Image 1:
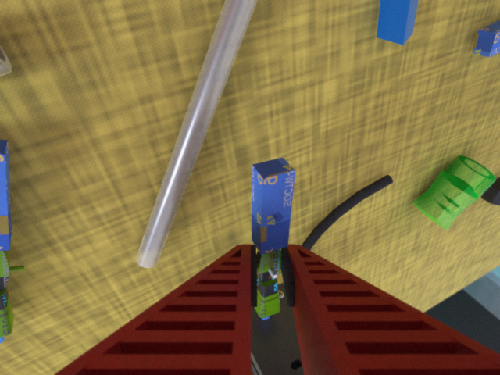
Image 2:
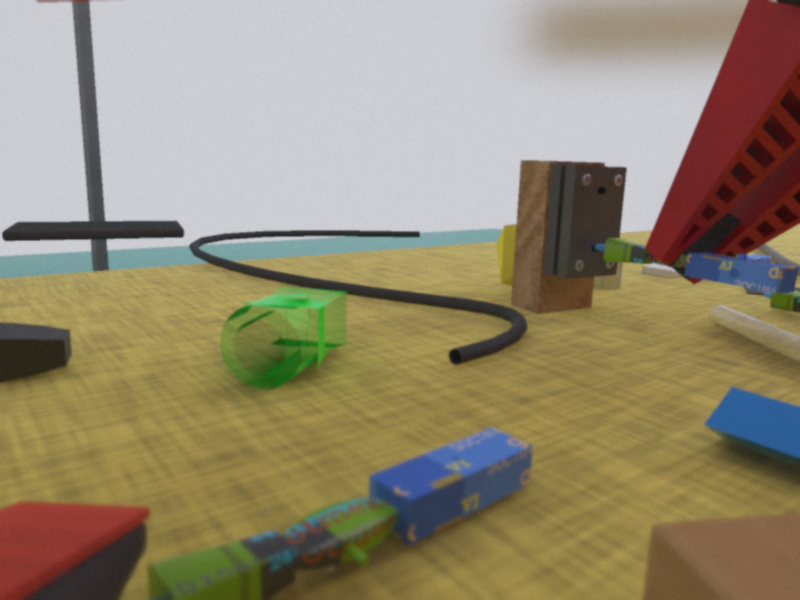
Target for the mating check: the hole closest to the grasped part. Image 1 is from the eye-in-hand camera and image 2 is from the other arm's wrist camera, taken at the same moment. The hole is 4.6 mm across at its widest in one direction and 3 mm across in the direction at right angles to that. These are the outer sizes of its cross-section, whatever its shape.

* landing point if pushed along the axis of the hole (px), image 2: (597, 247)
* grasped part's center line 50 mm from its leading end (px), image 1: (270, 233)
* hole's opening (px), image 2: (596, 248)
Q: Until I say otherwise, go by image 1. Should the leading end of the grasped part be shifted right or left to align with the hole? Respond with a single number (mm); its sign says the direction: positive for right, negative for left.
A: 0.6
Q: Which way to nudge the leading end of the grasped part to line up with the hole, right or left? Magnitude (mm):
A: right, 0.6 mm
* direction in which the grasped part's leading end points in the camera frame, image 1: [0.00, 0.81, 0.59]
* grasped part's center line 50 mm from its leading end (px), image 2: (707, 266)
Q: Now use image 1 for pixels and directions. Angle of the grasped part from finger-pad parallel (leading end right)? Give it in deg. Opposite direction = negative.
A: 0
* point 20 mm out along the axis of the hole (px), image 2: (635, 255)
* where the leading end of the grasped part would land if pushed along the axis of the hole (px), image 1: (265, 317)
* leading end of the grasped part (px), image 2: (598, 247)
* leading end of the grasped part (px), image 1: (265, 316)
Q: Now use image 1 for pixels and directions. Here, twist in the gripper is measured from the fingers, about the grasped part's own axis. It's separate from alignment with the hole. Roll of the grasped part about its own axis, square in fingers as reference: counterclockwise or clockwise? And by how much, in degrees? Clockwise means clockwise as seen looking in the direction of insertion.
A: counterclockwise, 23°
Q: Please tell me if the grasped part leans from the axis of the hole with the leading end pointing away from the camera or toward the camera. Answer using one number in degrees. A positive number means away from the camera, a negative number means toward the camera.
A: 0
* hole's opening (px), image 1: (267, 315)
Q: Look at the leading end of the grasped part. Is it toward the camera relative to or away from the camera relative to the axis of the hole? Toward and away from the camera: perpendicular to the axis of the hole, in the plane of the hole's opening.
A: toward
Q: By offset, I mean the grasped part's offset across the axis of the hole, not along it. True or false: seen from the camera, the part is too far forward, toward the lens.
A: True
